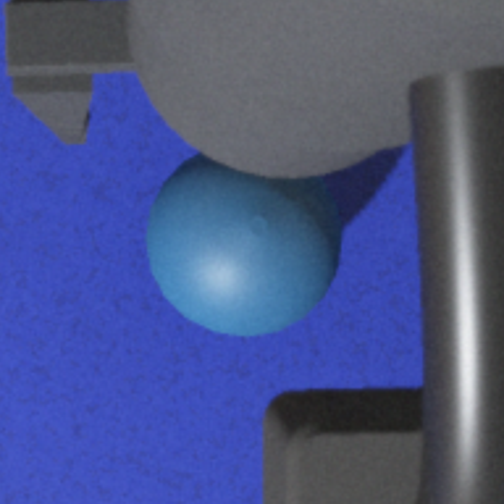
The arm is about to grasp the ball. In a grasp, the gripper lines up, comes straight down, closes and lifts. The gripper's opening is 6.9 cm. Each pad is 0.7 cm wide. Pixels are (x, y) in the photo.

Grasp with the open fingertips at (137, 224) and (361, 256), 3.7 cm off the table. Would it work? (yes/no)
yes
